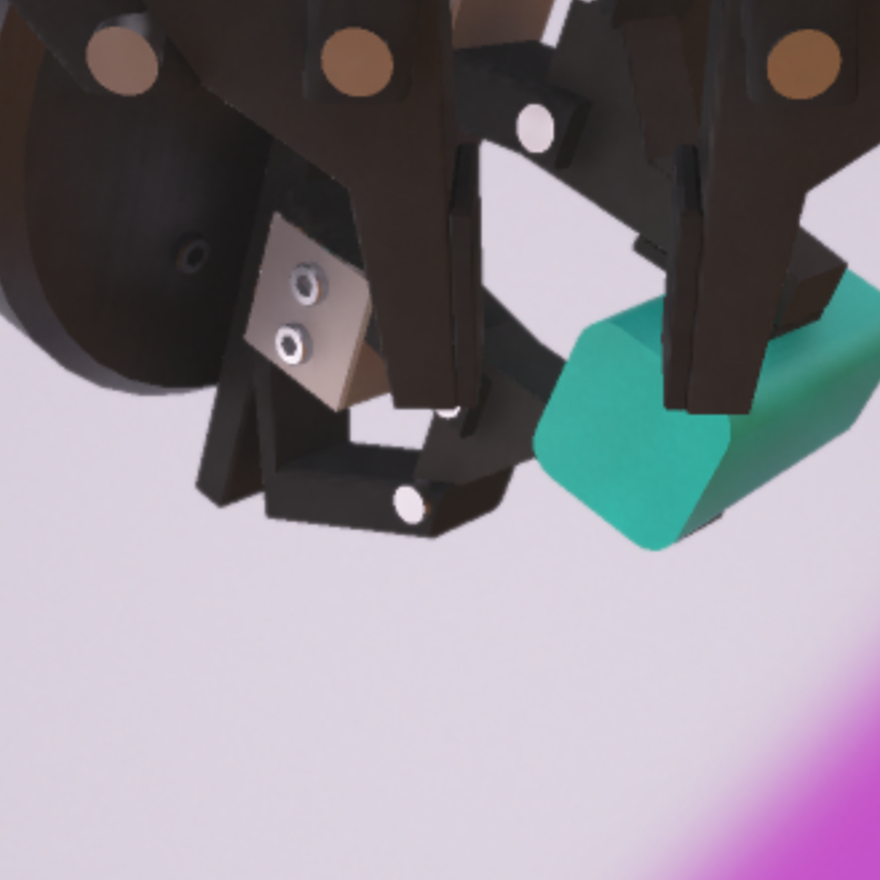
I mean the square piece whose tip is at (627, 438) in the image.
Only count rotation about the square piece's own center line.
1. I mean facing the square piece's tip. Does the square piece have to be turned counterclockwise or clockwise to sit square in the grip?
Counterclockwise
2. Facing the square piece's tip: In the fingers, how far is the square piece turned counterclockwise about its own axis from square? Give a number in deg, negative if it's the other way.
-3
